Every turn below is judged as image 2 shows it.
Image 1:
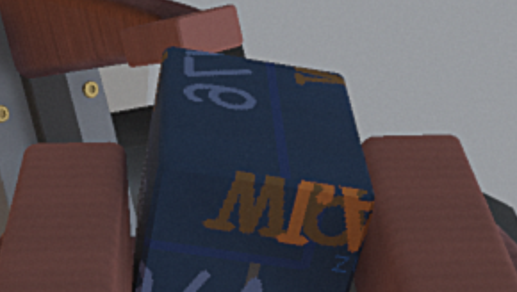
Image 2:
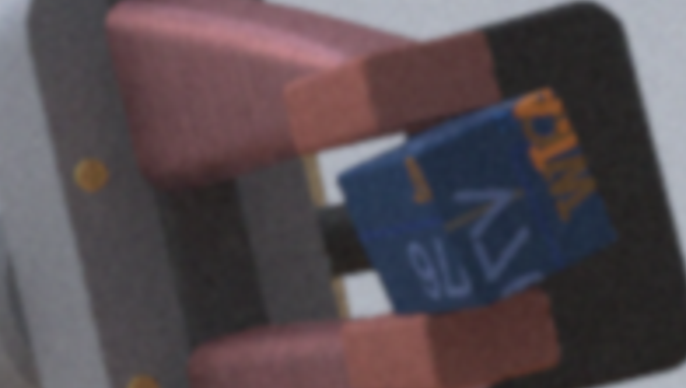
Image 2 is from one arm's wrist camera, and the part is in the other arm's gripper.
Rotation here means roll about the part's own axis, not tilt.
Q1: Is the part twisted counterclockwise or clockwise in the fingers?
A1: counterclockwise
